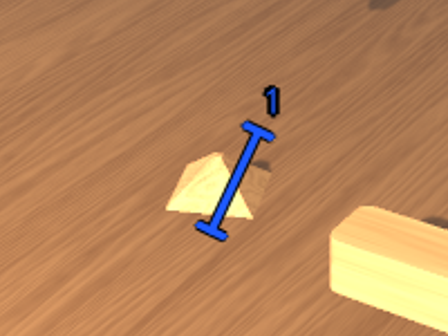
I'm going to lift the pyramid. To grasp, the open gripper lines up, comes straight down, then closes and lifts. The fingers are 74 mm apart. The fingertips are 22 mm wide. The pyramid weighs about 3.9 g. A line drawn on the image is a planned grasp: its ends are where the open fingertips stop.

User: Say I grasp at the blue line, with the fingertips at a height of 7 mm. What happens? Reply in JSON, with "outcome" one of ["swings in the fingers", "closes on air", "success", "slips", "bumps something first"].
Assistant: {"outcome": "slips"}
